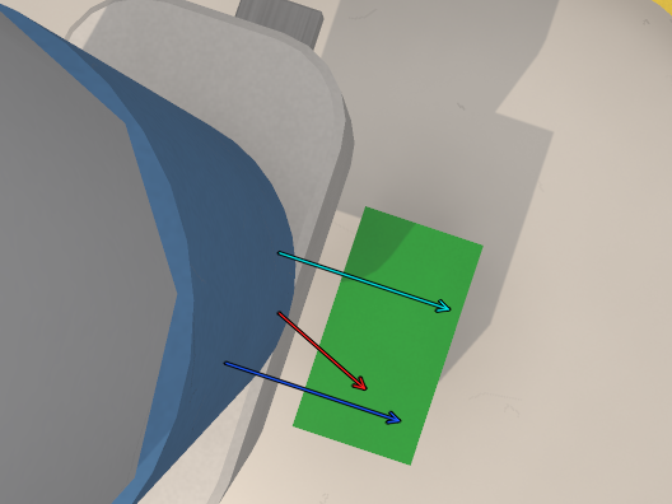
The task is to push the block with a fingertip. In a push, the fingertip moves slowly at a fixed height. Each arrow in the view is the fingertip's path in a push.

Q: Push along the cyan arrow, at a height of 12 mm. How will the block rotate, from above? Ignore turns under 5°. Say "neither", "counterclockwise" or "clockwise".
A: clockwise
